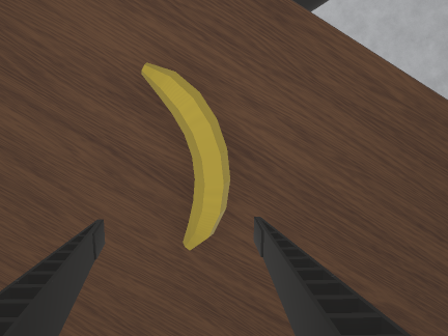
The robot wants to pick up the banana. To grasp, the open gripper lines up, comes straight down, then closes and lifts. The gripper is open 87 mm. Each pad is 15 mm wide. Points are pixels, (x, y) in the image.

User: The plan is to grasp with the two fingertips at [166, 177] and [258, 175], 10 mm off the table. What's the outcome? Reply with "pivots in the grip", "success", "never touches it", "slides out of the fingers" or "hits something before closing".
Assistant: success
